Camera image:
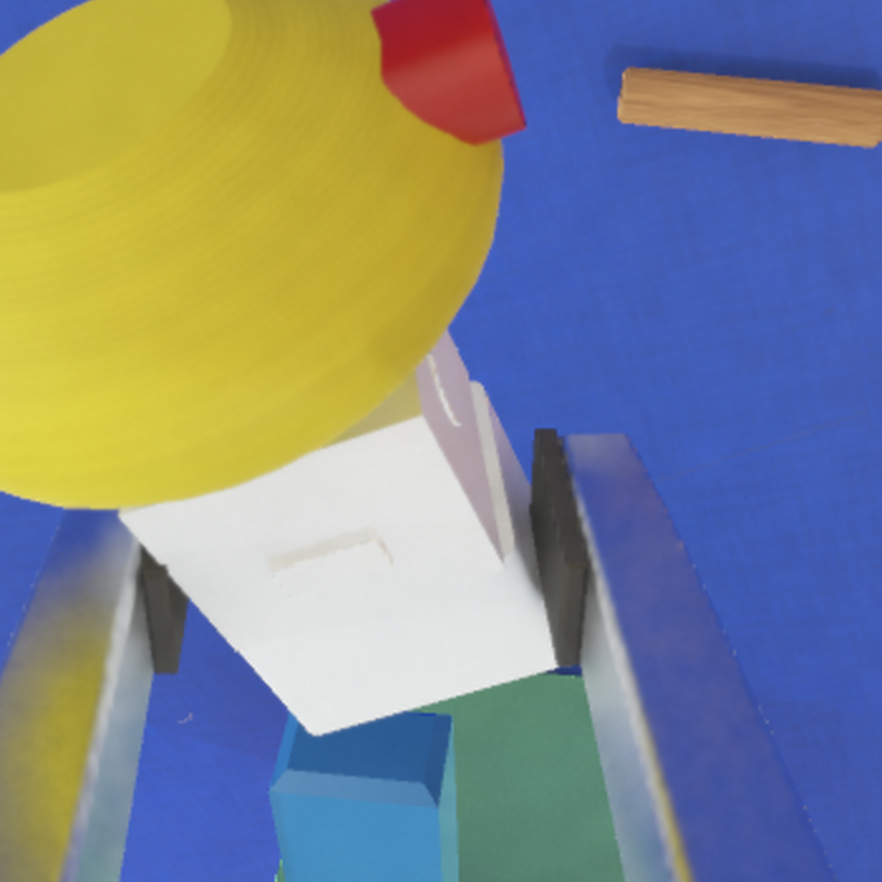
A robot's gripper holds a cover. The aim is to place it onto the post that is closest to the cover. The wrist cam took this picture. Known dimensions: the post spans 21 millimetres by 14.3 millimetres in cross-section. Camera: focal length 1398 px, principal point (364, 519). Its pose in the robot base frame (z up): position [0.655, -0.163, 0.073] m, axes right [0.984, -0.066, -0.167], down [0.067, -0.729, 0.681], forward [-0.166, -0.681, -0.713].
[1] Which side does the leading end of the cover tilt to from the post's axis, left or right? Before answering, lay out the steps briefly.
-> Leading end at (425, 613)
50 mm back along its center line: (220, 297)
If it were straight, that would be at (403, 203)
The difference has a component of 188.8 px left
At about 12.16 px/mm, that's 188.8 / 12.16 = 15.5 mm
Its rear end leans asin(15.5 / 50) = 18° that way, so its leading end points right
So: right
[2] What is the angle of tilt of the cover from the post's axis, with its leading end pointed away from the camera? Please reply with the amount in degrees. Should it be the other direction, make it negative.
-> +9
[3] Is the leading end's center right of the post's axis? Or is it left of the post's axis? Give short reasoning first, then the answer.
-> Leading end at (425, 613), post at (361, 742)
Gap along the axis ≈ 27.8 mm
Pushed straight on, it lands at (433, 770)
Its miss has a component of 69.6 px right
Scale that way ≈ 8.16 px/mm
Offset = 69.6 / 8.16 = 8.5 mm
So: right
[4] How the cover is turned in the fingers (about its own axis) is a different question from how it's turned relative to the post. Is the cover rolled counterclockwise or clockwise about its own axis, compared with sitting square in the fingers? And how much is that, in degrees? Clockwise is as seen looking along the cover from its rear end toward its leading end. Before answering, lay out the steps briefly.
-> Across its leading end, its midline runs from (301, 650) to (554, 575)
Square in the fingers, that would run from (301, 642) to (556, 583)
So it's rolled about 4° counterclockwise
So: 4° counterclockwise
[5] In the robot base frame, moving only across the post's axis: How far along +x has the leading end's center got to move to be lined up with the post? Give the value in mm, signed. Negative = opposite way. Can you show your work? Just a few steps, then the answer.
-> Move right ≈ -8.5 mm, along [0.98, 0.00, -0.21]
Move farther from the camera ≈ 5.1 mm, along [-0.21, 0.00, -0.98]
x: -8.5 × 0.98 + 5.1 × -0.21 = -9.4 mm
So: -9.4
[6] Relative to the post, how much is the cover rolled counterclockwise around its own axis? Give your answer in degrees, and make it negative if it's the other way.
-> +13
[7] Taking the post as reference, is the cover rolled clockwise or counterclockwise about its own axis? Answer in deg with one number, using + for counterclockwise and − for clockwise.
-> +13
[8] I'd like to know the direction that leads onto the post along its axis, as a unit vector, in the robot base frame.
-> [0.00, -1.00, 0.00]
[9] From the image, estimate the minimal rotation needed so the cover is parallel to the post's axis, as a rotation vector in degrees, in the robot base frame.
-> [-12, 0, -16]
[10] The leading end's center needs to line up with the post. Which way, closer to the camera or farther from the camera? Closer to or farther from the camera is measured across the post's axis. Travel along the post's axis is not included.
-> farther
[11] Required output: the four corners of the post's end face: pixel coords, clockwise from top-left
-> (302, 704), (434, 716), (423, 783), (286, 769)
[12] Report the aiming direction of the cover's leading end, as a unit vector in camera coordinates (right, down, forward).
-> [0.36, 0.56, 0.74]
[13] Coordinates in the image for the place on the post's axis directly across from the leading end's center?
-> (344, 586)
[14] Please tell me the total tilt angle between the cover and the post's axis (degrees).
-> 20
